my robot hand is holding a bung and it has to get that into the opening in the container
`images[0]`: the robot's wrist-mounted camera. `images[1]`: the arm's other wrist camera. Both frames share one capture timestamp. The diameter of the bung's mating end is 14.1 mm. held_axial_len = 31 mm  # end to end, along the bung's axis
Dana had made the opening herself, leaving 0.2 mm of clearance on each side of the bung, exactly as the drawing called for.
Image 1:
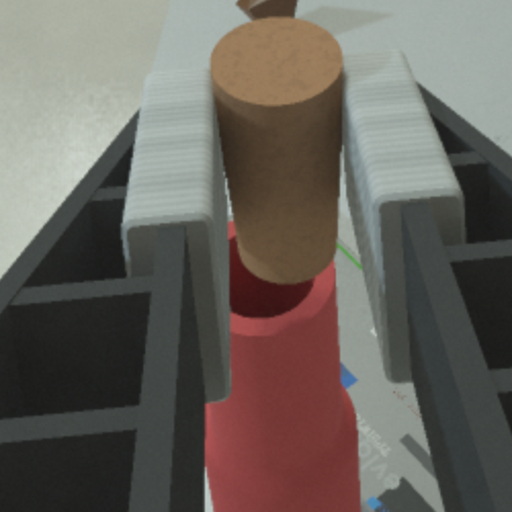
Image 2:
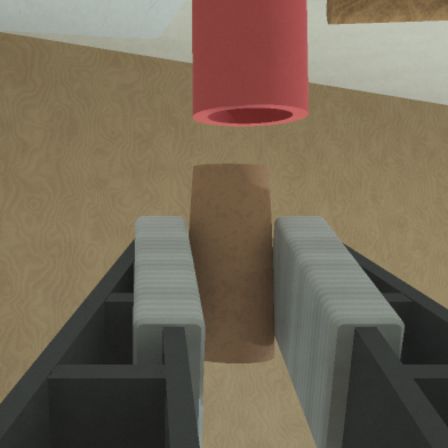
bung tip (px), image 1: (287, 243)
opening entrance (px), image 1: (261, 272)
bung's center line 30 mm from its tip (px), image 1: (276, 63)
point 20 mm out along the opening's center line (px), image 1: (250, 169)
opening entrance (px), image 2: (249, 116)
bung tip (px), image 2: (231, 166)
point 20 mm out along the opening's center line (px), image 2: (251, 233)
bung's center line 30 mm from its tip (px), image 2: (228, 349)
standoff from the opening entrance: 9 mm
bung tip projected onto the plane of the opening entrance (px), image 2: (230, 112)
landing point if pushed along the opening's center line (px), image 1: (291, 288)

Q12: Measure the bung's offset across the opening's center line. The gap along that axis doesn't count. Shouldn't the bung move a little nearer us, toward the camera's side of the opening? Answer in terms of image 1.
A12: No

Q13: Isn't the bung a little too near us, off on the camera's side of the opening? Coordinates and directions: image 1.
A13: Yes

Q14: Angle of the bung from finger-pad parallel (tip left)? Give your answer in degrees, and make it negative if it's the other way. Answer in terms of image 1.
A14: 1.0

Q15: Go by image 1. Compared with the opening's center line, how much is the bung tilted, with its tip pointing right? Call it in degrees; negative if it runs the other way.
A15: -1.0

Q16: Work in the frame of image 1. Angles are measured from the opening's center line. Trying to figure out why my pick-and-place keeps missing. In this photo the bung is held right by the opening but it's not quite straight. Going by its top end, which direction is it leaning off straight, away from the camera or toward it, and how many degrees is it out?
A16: Away from the camera, 1.9°

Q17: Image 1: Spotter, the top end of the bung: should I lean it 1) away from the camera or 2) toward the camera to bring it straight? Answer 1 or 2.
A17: 2
